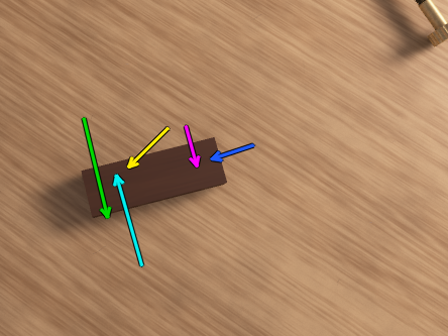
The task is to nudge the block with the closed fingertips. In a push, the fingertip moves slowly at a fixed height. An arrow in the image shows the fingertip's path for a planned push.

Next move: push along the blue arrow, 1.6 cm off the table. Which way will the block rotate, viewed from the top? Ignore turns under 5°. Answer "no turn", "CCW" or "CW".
no turn
